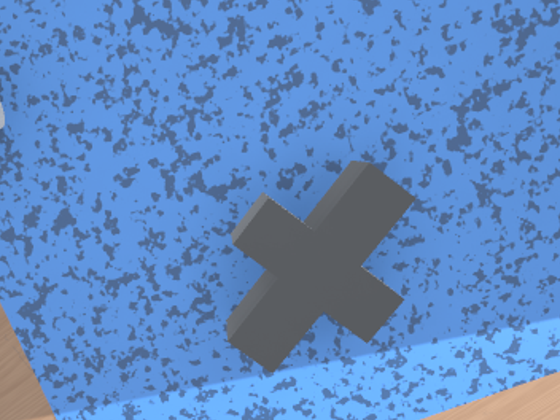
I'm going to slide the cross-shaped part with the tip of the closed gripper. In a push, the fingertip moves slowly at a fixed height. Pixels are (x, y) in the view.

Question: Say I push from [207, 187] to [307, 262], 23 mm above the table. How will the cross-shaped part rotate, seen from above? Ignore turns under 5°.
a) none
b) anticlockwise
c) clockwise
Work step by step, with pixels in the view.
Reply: In the view, it goes mostly right.
The center of mass is at [312, 264]. Projected to the push's height, it's at [316, 268].
The push's line passes through the center of mass.
Pushing right, through the center of mass, slides it with almost no turn.
Answer: a
